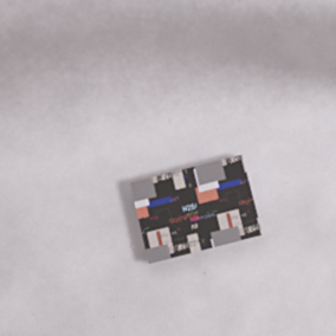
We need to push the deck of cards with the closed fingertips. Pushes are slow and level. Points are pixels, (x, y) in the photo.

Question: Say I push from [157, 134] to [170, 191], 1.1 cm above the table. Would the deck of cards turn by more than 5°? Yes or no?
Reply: Yes
